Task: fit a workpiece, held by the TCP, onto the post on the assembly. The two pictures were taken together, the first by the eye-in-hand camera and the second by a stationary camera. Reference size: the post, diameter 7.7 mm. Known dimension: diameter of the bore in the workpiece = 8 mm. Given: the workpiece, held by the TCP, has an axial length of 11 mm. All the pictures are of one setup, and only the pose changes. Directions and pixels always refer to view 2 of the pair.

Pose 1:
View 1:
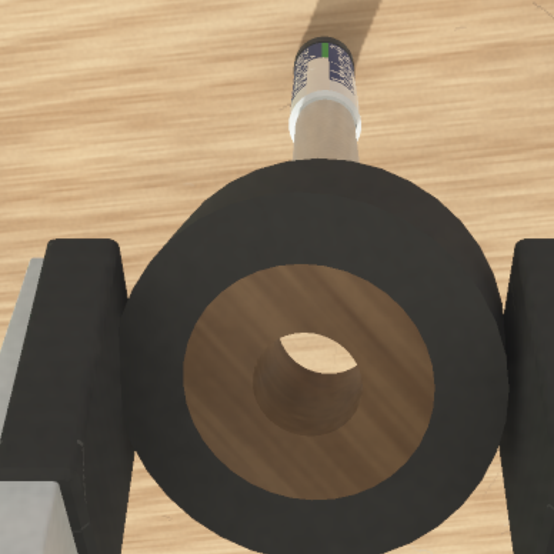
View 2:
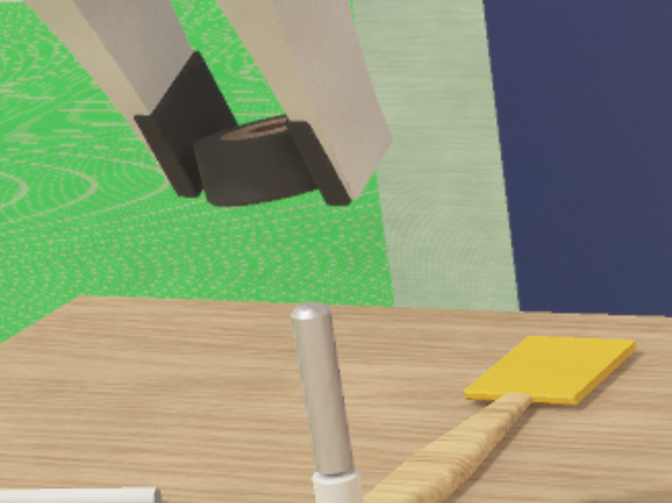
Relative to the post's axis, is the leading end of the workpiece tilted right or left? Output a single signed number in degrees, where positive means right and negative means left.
4.4
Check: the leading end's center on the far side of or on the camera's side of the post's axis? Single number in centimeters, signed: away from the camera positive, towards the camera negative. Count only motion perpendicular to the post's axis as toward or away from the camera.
-0.2
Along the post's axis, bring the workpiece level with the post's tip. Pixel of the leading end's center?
(302, 310)

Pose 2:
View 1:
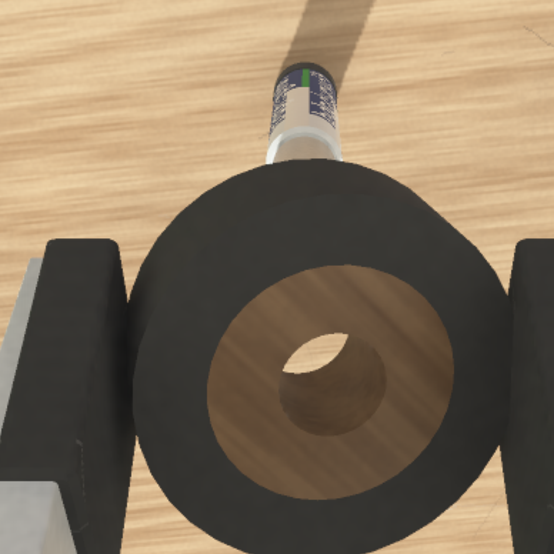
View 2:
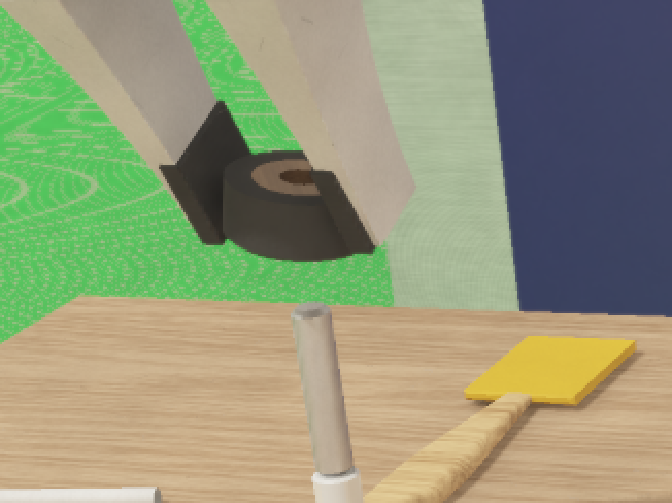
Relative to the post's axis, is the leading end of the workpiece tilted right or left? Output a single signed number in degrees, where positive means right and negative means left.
-10.5
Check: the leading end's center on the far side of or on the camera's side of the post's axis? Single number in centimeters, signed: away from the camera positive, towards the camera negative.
0.0
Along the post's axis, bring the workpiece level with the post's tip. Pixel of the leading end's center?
(309, 306)

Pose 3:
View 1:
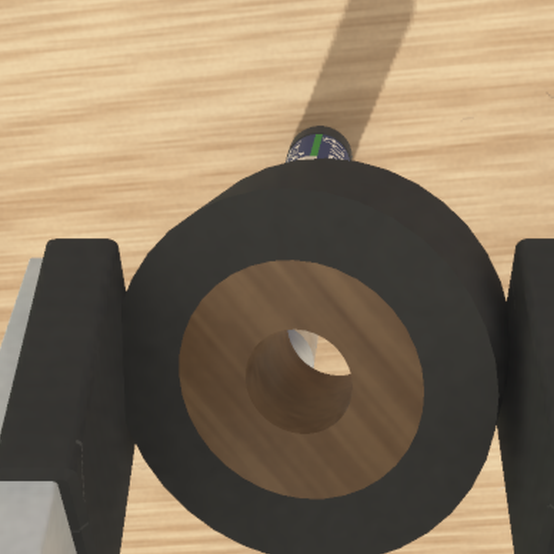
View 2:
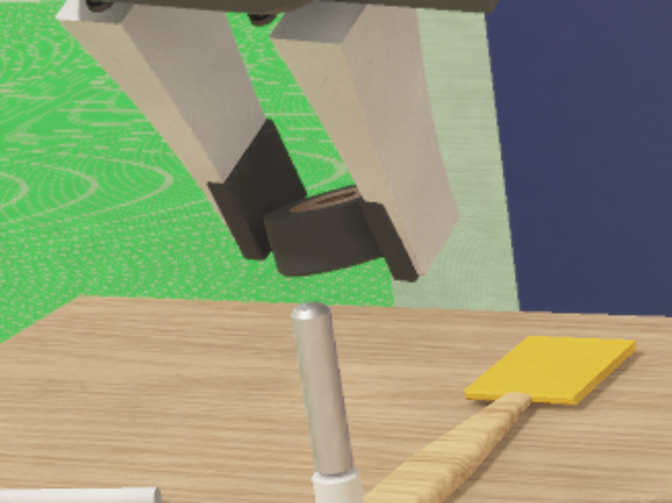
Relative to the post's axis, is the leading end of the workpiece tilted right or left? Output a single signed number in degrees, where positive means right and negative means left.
6.9
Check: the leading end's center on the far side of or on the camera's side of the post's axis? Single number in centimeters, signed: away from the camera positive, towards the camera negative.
0.2
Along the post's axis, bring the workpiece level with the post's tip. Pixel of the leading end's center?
(357, 295)

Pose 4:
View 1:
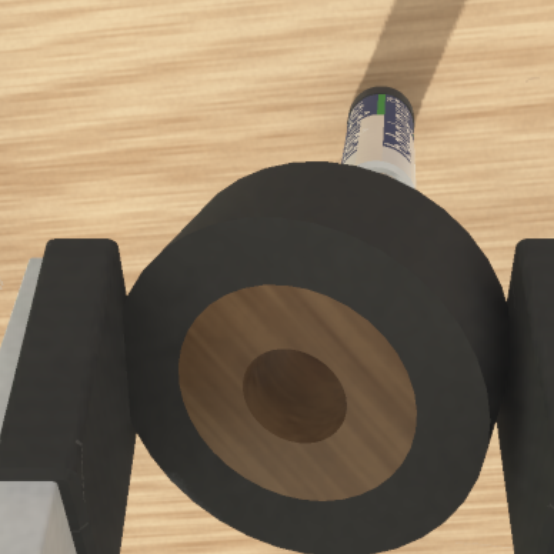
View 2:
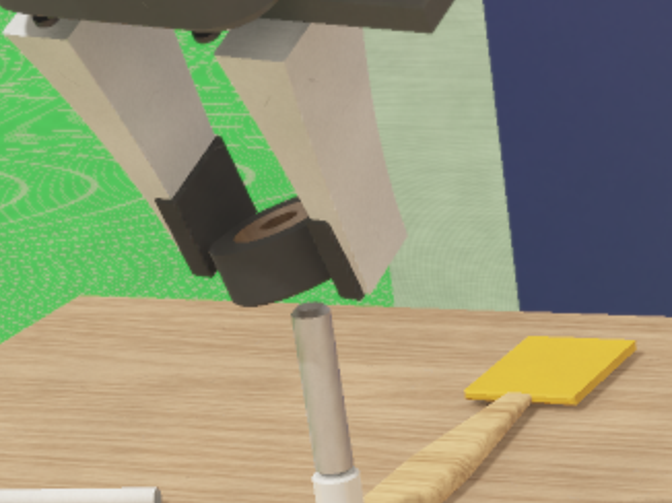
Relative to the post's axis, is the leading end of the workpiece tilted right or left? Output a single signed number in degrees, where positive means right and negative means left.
15.0
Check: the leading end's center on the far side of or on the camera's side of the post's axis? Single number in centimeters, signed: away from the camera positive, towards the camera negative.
0.3
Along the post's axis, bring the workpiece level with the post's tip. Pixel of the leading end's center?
(306, 301)
